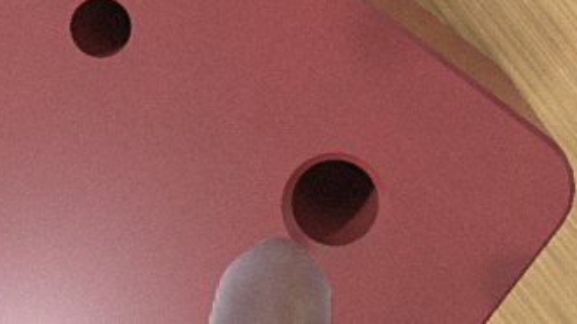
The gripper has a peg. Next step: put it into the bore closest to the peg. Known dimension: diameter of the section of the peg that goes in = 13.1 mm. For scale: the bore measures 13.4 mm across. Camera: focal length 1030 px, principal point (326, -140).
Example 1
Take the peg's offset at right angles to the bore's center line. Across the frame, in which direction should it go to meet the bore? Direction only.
right
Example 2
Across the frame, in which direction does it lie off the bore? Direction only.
left
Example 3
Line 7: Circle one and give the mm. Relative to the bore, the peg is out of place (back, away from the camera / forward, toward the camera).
Forward, toward the camera, 2.9 mm
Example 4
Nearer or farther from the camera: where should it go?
farther
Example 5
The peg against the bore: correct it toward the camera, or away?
away
